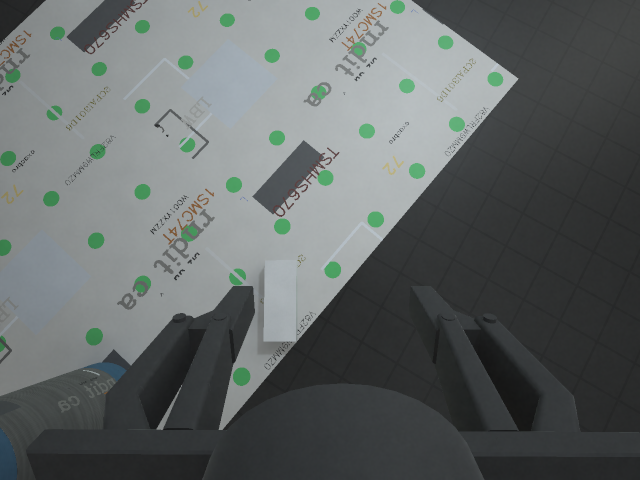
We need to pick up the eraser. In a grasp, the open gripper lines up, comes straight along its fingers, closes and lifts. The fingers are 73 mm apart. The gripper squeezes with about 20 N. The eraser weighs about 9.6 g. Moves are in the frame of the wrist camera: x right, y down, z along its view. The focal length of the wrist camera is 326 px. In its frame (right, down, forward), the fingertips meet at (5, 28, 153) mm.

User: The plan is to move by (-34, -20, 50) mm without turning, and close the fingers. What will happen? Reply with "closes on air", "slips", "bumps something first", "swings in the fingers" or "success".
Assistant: closes on air
